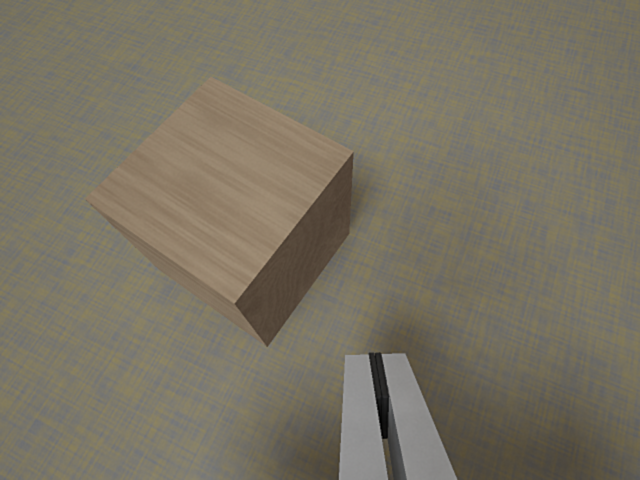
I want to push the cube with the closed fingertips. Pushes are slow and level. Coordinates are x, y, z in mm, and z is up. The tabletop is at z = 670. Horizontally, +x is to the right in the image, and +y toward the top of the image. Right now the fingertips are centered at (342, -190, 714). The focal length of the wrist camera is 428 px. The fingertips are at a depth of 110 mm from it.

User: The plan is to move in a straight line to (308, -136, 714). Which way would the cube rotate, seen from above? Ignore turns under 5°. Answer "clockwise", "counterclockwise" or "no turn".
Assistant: counterclockwise

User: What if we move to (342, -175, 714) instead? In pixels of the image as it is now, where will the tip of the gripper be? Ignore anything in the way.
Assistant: (371, 315)

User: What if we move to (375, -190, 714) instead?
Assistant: (507, 371)

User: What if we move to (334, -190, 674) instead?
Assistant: (341, 389)

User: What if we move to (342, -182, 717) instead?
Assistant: (373, 340)

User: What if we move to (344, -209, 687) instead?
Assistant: (377, 451)

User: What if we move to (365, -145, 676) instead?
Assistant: (422, 263)
